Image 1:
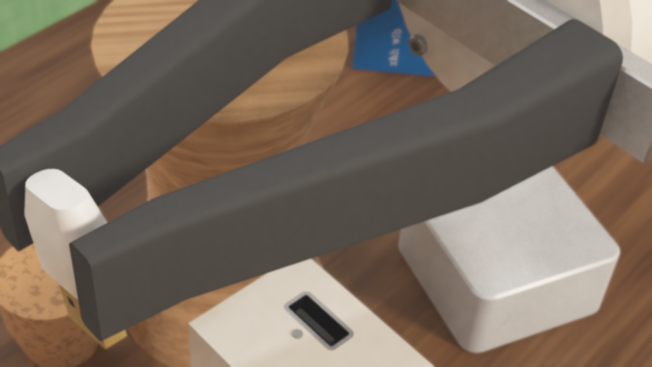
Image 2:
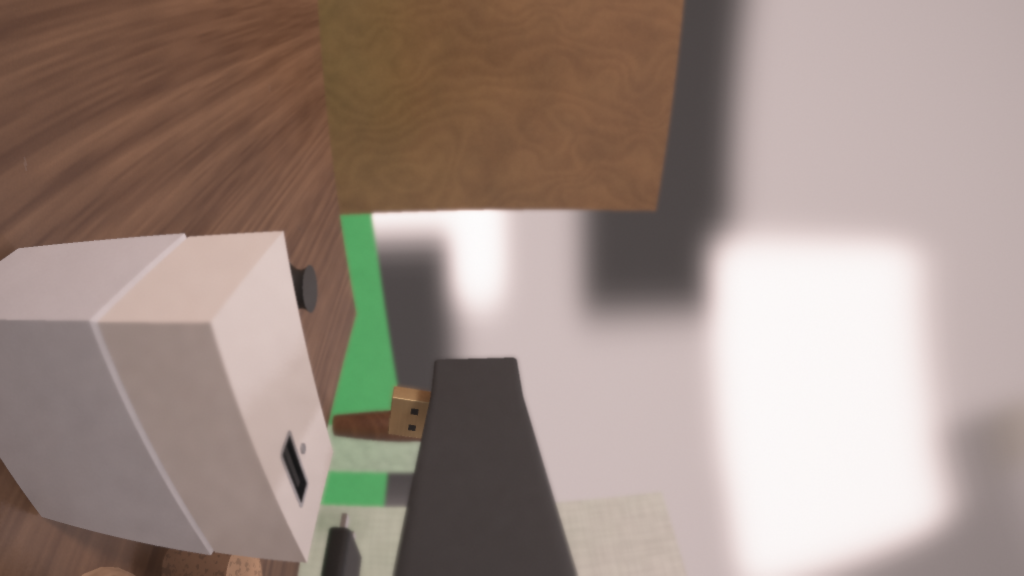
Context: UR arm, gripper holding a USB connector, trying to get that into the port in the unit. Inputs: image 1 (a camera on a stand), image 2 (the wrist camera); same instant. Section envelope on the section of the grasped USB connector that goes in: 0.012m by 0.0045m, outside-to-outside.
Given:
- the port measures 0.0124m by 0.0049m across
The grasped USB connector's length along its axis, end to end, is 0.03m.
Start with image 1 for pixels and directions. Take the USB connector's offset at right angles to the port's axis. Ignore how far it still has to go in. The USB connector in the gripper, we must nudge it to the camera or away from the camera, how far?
Away from the camera, 7.4 mm.
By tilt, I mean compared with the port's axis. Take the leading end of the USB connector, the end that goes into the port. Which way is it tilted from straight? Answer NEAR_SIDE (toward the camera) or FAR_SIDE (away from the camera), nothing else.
NEAR_SIDE
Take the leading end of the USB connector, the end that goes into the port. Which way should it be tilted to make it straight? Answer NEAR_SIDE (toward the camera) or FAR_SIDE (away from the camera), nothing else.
FAR_SIDE
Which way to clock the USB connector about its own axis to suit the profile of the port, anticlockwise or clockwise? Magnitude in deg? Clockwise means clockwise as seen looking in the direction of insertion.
0°
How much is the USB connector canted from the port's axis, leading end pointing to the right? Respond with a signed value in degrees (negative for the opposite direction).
8
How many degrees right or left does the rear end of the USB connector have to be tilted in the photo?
8° right.
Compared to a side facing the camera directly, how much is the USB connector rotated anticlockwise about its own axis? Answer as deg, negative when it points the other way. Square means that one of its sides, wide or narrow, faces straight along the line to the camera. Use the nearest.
21
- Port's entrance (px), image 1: (318, 320)
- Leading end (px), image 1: (97, 326)
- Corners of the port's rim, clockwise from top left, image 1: (287, 306), (306, 294), (350, 333), (331, 347)
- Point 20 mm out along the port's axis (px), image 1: (324, 249)
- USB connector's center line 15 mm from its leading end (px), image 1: (77, 260)
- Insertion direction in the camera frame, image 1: [-0.06, 0.71, 0.70]
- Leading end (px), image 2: (390, 410)
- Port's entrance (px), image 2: (295, 470)
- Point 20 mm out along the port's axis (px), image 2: (411, 473)
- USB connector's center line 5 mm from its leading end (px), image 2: (411, 413)
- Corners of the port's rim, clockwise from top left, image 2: (289, 433), (306, 483), (301, 504), (281, 455)
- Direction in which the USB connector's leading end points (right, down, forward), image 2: [-0.97, -0.17, -0.18]
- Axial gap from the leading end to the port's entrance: 10.3 mm
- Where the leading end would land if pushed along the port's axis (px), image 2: (348, 409)
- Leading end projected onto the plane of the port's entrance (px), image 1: (103, 362)
